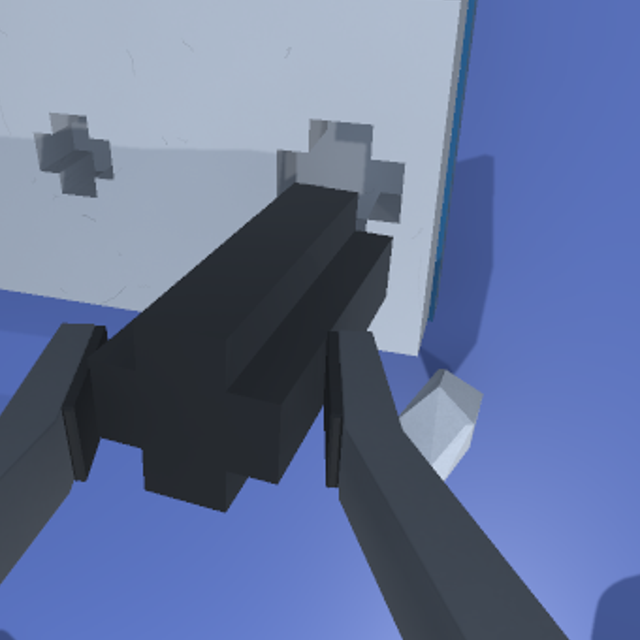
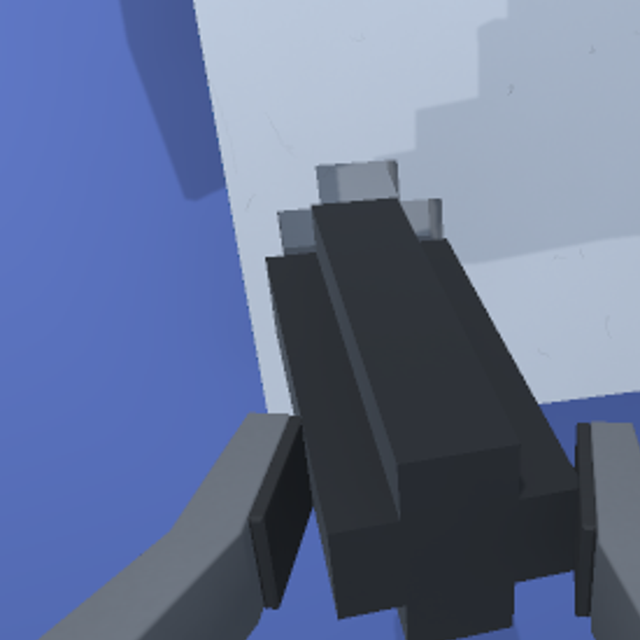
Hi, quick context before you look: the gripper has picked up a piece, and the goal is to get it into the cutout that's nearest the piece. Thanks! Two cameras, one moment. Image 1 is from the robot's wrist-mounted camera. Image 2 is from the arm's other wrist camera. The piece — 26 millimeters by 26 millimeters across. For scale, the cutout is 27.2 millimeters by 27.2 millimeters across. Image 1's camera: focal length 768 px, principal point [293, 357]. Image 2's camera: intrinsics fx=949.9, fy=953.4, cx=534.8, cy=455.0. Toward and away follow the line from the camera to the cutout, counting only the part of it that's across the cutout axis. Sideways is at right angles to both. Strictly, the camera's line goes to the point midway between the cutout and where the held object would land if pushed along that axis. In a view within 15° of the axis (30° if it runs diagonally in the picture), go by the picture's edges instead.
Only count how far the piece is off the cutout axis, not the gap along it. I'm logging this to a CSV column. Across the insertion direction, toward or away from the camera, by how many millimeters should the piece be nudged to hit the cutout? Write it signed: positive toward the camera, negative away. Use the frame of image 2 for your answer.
-4
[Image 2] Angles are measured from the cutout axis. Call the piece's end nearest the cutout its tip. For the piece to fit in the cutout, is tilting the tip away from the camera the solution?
Yes
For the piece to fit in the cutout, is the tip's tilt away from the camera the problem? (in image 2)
No
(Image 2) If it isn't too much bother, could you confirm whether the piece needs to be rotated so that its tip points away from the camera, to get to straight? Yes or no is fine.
Yes
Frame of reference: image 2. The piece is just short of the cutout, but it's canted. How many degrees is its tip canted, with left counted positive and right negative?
+3°
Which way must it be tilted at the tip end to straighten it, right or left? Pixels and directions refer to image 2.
right
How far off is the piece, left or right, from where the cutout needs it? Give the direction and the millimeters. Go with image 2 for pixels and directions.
2 mm left
